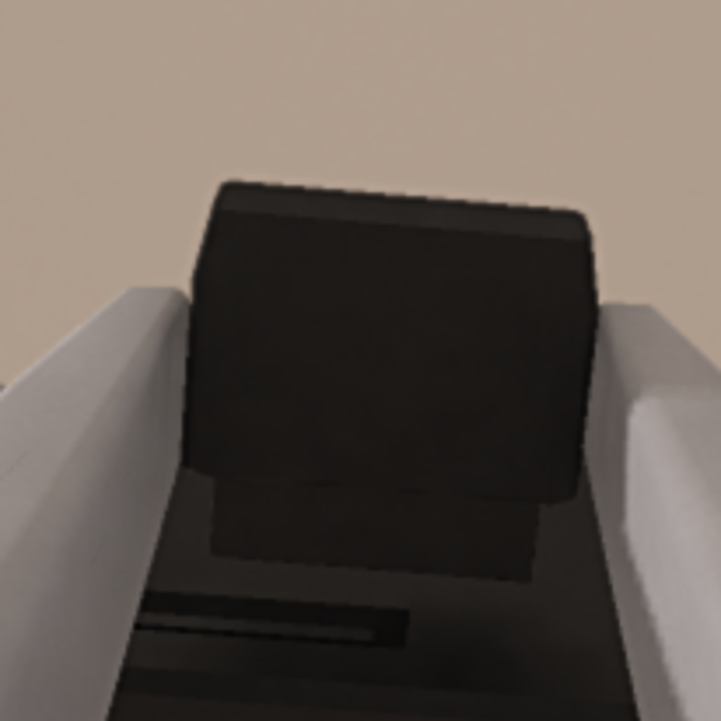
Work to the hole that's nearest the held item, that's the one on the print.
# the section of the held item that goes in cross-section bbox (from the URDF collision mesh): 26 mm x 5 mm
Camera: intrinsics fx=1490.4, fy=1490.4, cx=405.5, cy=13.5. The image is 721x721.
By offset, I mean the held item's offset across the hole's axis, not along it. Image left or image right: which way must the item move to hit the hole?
Image left
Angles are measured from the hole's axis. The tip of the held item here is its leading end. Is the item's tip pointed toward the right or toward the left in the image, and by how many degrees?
Toward the left, 3°
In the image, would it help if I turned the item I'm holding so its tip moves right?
Yes
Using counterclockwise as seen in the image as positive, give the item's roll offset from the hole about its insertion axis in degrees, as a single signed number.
4
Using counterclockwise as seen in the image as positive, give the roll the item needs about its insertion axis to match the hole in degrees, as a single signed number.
-4
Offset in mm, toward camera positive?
-2.8 mm
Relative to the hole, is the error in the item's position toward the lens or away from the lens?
Away from the lens
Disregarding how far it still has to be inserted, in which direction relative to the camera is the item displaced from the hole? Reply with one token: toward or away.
away
